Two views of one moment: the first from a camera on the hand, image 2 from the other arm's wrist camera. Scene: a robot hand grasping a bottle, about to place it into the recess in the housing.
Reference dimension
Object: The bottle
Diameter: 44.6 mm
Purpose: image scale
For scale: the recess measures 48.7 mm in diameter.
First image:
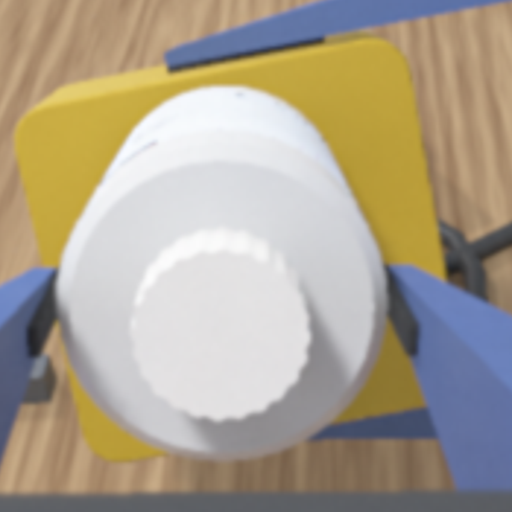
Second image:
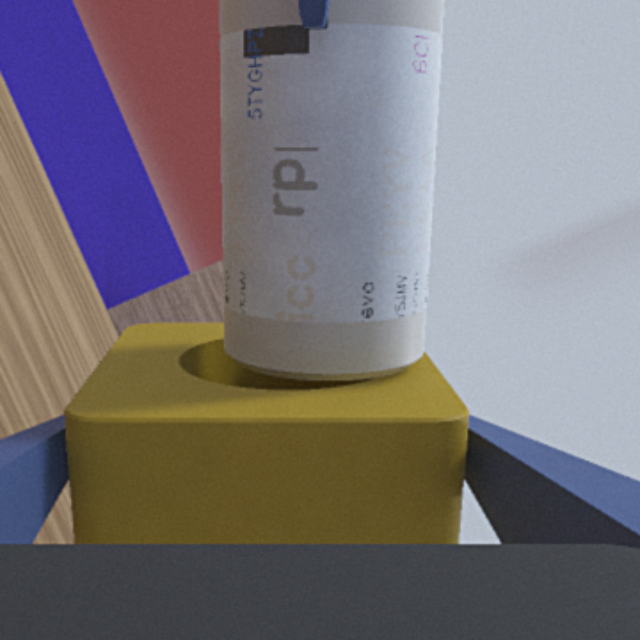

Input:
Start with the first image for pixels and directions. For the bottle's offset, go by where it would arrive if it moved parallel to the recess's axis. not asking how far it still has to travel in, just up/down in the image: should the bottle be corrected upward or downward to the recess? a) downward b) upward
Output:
a
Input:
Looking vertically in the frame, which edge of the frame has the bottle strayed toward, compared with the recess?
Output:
The top edge
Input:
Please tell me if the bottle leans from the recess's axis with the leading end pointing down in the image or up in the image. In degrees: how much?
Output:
0°
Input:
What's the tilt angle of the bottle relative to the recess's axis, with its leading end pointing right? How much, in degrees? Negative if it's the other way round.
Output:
0
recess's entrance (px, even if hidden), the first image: (226, 240)
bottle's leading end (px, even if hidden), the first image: (225, 199)
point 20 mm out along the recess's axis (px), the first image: (226, 263)
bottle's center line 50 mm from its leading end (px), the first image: (223, 255)
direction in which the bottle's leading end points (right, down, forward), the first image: [0.02, -0.21, 0.98]
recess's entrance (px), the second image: (285, 358)
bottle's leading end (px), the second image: (322, 355)
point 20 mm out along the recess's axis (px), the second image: (286, 270)
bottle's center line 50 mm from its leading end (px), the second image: (328, 123)
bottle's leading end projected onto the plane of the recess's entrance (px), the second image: (322, 359)
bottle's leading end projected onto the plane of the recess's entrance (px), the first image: (225, 198)
